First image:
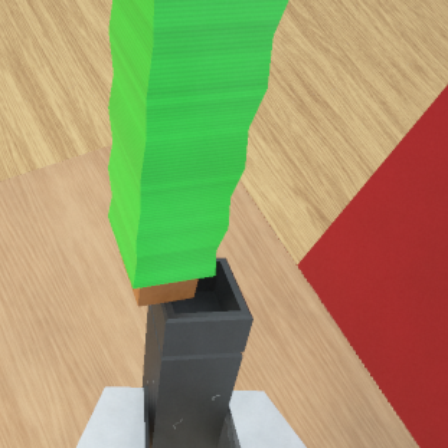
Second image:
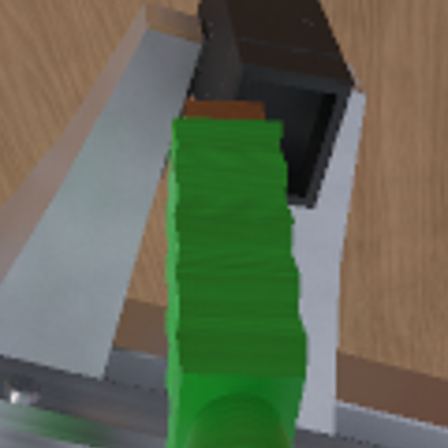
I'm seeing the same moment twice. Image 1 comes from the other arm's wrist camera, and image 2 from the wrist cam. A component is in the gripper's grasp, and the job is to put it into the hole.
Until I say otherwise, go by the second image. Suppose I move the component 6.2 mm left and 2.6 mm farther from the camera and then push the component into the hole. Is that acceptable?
Not yet. That move goes the wrong way. Swing the component's back end 5 degrees right and 9 degrees closer to the camera, pivoting on its tip. Twist it 9 degrees clockwise, as seen from its back end. Shift the component 6.2 mm right and 2.6 mm farther from the camera. Then push it straight in.

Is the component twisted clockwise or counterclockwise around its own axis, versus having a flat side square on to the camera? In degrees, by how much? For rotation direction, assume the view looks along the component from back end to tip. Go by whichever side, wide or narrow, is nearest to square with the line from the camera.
Clockwise, 8 degrees
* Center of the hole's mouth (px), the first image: (198, 285)
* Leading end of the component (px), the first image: (154, 275)
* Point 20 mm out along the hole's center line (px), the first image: (221, 147)
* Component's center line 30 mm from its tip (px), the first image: (184, 37)
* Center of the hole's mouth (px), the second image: (279, 140)
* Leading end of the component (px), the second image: (219, 142)
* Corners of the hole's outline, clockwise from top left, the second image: (251, 79), (338, 94), (306, 198), (223, 184)
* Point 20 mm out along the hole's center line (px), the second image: (305, 233)
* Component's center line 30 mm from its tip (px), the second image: (231, 345)
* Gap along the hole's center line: 2.3 mm
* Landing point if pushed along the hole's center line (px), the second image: (217, 133)
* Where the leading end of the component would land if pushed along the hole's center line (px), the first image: (153, 288)
